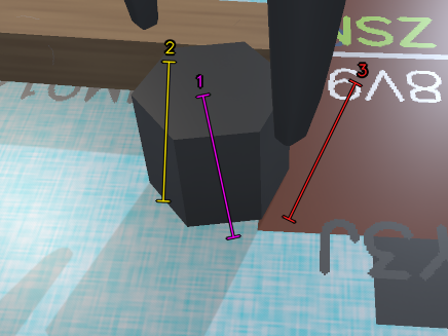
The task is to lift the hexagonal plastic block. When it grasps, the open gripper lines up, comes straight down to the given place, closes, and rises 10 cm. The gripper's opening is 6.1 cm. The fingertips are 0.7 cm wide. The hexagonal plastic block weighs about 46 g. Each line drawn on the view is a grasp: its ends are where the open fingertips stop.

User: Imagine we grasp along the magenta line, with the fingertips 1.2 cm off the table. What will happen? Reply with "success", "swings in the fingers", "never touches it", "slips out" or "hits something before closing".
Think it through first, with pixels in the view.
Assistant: Open fingertips: (203, 95) and (233, 237)
Way in: clear.
The fingers overlap it by 2.6 cm from their tips.
Width at the pads: 3.9 cm
Once gripped, the pads press on it head-on.
Weight: about 46 g
Center of mass: (215, 134), 0.1 cm horizontally from the middle of where it's gripped
The pads can hold that.
Answer: success
